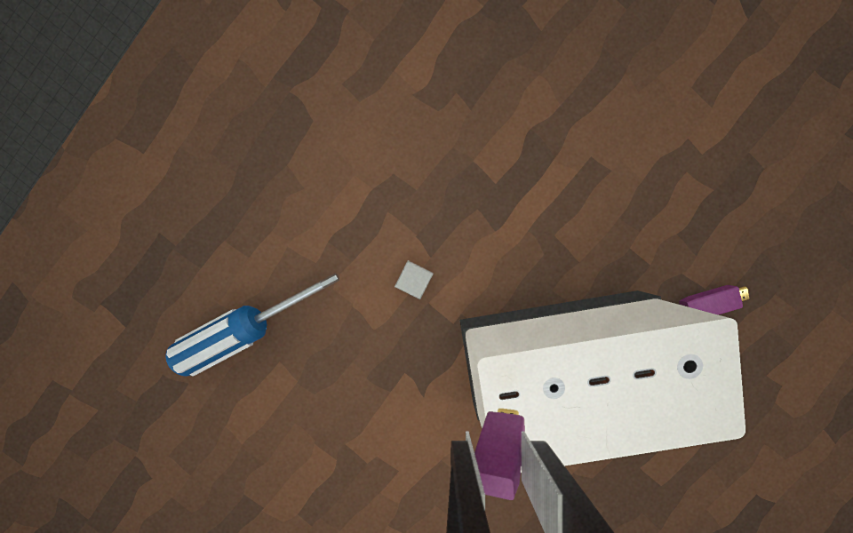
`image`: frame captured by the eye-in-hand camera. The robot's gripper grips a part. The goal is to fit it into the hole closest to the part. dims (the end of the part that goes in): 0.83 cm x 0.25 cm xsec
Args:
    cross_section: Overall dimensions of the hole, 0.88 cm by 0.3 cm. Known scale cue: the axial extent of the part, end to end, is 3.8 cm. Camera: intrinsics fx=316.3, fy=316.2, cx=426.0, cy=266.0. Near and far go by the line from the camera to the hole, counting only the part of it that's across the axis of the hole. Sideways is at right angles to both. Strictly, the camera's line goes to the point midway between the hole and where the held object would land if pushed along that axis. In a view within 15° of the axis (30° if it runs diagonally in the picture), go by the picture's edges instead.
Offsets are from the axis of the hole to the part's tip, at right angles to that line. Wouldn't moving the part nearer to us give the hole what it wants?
Yes
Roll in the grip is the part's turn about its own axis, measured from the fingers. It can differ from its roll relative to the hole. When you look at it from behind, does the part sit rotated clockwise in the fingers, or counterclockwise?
counterclockwise
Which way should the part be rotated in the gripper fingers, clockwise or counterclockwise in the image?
Clockwise
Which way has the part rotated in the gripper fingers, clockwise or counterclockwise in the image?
Counterclockwise
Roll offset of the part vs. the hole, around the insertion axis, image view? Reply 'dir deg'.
cw 5
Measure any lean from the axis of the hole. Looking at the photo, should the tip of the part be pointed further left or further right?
It should be pointed further left.
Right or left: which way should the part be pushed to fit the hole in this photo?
It should be pushed to the right.
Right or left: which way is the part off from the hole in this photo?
It's off to the left.
